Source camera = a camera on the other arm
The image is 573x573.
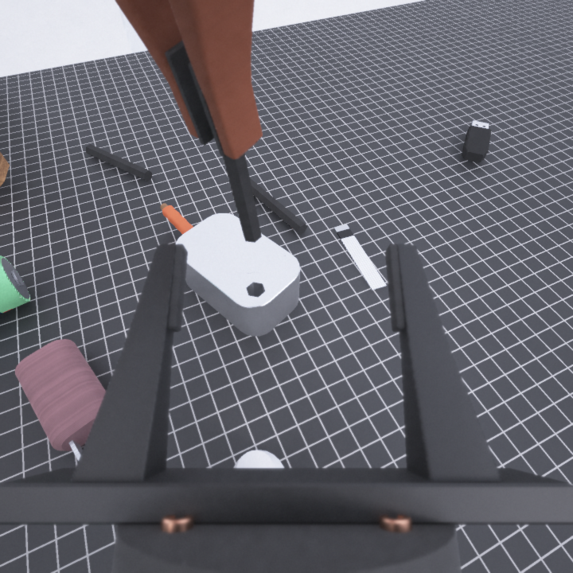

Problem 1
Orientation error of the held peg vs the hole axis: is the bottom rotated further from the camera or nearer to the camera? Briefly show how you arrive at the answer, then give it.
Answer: If it were straight, the held peg would be seen about 44° from end-on
It's seen about 41° from end-on
Its top leans 44 - 41 = 3° nearer to the camera, so its bottom points further from the camera
So: Further
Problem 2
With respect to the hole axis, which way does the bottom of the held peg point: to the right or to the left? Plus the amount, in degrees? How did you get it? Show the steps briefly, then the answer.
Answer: Bottom at (252, 235)
30 mm back along its center line: (238, 177)
If it were straight, that would be at (246, 173)
The difference has a component of 7.7 px to the left
At about 2.97 px/mm, that's 7.7 / 2.97 = 2.6 mm
Its top leans asin(2.6 / 30) = 5° that way, so its bottom points to the right
So: 5° right
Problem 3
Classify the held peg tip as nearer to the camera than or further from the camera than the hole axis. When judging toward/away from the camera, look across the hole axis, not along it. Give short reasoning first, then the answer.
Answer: Bottom at (252, 235), hole at (255, 289)
Gap along the axis ≈ 29.4 mm
Pushed straight in, it lands at (256, 279)
Its miss has a component of 9.5 px further from the camera
Scale that way ≈ 1.73 px/mm
Offset = 9.5 / 1.73 = 5.5 mm
So: Further
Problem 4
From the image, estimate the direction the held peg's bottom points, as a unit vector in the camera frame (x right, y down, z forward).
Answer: [0.08, 0.53, 0.84]
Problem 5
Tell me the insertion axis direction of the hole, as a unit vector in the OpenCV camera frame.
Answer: [0.00, 0.59, 0.80]
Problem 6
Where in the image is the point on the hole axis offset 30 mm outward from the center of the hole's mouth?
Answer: (250, 244)
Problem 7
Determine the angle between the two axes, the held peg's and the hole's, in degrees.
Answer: 6
